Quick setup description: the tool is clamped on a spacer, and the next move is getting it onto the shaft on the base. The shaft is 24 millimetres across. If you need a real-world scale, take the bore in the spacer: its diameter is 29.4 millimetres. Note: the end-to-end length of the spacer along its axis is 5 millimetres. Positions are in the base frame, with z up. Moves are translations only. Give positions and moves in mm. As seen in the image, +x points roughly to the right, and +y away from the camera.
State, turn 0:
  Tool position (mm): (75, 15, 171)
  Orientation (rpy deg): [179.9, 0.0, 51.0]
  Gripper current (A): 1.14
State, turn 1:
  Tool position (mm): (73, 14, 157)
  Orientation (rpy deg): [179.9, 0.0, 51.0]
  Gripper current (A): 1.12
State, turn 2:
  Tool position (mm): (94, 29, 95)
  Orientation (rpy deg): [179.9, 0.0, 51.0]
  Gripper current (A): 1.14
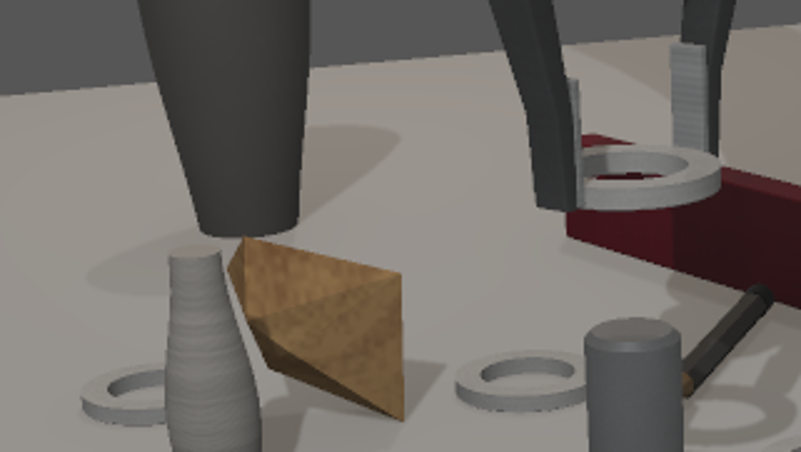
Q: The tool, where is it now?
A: (94, 29, 95)
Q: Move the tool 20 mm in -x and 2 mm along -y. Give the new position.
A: (74, 27, 95)
